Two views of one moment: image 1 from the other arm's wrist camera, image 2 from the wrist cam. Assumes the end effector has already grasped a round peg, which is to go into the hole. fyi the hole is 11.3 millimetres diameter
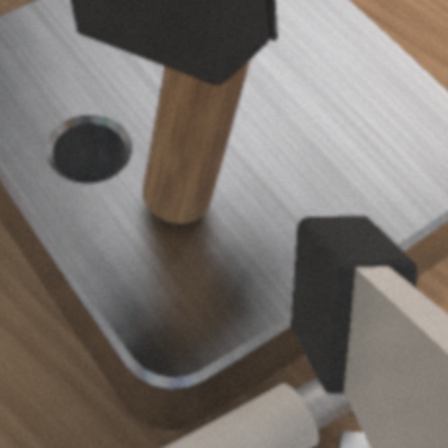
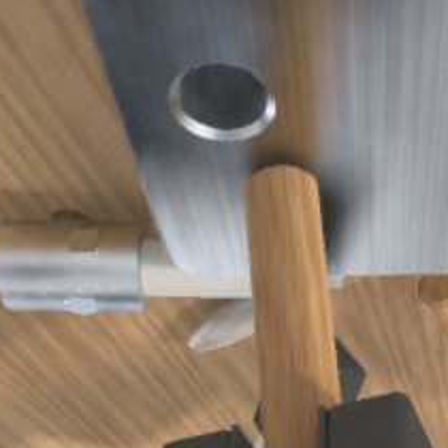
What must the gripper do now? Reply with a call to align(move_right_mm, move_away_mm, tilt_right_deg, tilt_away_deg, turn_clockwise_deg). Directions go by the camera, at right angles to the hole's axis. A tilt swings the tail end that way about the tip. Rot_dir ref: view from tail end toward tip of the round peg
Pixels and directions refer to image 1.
align(-12.8, 9.6, -6, -2, 0)
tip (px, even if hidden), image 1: (176, 197)
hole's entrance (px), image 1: (88, 148)
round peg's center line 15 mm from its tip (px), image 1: (191, 131)
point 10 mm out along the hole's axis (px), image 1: (85, 106)
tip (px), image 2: (279, 184)
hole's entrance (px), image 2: (221, 104)
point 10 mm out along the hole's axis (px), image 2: (217, 171)
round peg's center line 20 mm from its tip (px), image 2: (292, 313)
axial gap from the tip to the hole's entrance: 0.05 cm
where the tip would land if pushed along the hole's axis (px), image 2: (279, 180)
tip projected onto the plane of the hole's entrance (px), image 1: (175, 200)

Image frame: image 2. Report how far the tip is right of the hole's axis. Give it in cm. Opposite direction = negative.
0.79

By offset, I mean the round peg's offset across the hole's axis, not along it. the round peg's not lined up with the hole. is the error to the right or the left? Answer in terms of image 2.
to the right
